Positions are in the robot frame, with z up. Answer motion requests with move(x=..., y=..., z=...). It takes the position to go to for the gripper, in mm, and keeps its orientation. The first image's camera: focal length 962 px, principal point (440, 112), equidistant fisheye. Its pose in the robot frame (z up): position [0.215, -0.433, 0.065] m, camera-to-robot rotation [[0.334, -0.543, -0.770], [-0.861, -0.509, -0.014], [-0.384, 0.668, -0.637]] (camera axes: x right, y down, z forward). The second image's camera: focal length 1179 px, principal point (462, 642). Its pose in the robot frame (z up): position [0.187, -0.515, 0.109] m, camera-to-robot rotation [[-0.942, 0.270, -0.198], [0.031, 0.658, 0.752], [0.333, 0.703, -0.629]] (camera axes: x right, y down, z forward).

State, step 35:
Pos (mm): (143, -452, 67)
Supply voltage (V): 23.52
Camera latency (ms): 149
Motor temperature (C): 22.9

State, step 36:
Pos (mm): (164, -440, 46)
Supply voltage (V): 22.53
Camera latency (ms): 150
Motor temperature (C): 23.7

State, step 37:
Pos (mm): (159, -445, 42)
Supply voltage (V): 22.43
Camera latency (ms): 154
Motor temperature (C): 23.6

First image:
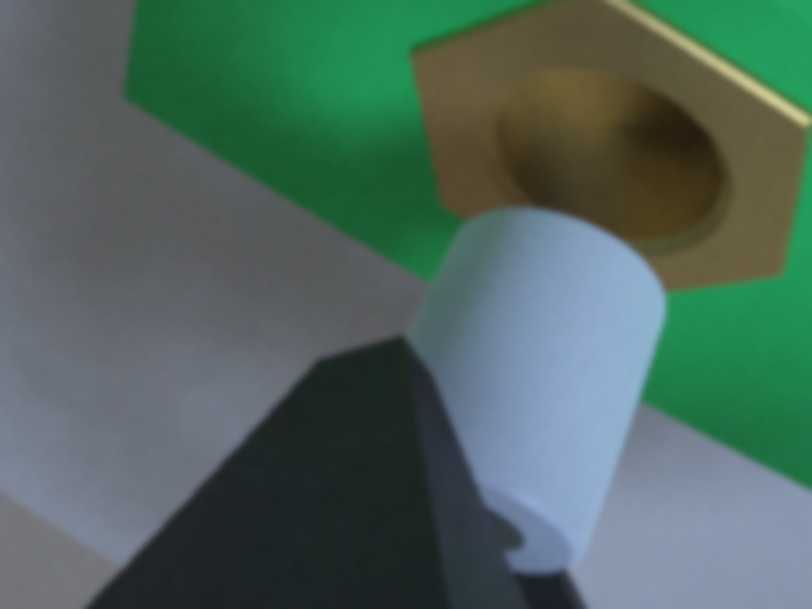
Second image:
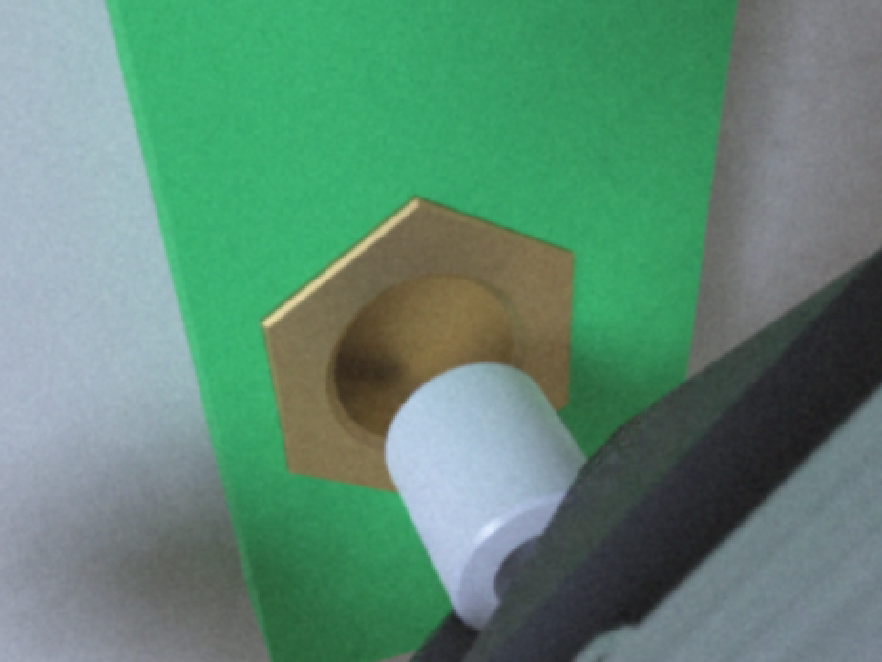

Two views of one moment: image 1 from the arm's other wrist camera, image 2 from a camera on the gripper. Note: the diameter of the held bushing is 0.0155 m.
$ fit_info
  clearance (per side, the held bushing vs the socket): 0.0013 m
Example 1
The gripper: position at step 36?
(164, -440, 46)
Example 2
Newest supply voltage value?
22.43 V
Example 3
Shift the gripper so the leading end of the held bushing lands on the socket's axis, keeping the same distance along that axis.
move(x=159, y=-445, z=42)
